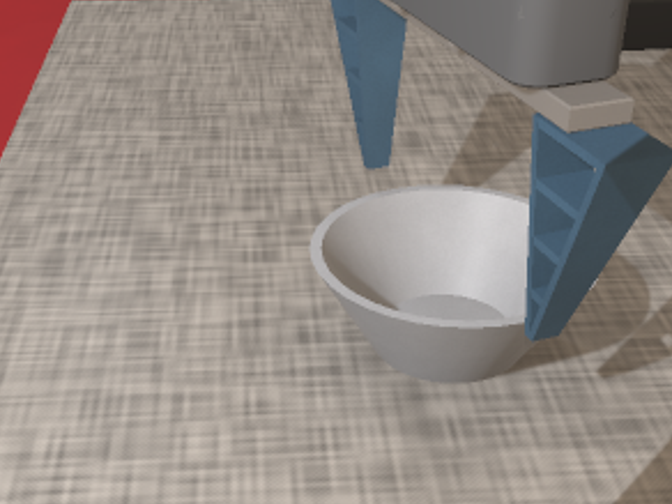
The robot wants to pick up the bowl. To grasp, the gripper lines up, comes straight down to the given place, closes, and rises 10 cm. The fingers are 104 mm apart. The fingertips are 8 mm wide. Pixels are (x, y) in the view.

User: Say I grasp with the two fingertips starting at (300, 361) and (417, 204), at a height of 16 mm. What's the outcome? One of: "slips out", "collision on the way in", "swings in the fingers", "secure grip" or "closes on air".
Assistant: slips out
